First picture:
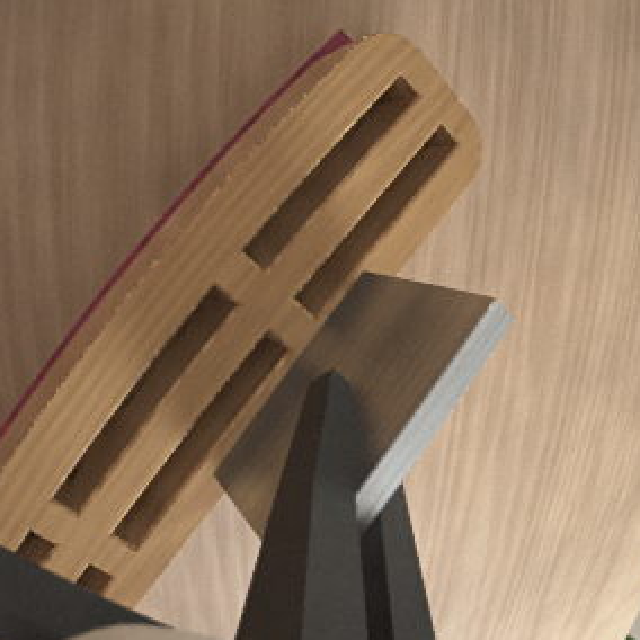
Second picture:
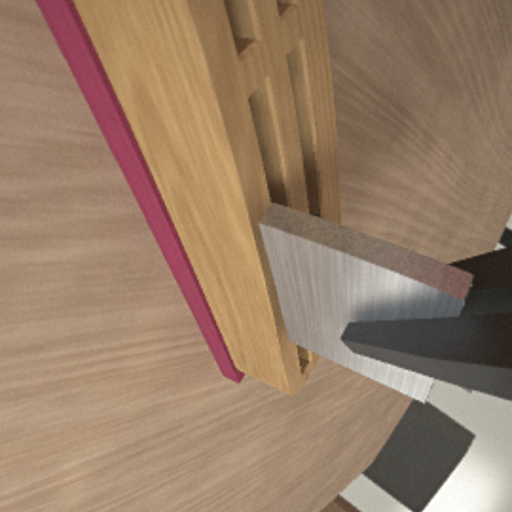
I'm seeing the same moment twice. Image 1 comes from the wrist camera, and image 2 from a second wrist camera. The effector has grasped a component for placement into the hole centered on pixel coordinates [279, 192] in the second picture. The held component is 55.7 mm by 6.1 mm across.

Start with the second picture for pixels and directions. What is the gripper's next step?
Roll the component 2° clockwise, as seen from its tail end. Move the component 20.3 mm up in the image and 15.7 mm closer to the camera. Then slide it straight in.
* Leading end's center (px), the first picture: (297, 378)
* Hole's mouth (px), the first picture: (198, 443)
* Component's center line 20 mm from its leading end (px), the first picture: (338, 404)
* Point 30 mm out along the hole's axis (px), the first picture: (243, 502)
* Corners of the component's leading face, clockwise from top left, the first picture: (362, 270), (379, 287), (233, 486), (212, 473)
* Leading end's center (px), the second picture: (281, 283)
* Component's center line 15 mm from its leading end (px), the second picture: (335, 304)
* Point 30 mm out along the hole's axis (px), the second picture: (406, 234)
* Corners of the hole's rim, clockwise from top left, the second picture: (267, 80), (297, 256), (286, 275), (250, 99)
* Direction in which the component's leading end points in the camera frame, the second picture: [-0.79, -0.38, 0.48]
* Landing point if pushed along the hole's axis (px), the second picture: (276, 280)
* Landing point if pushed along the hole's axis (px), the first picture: (294, 376)
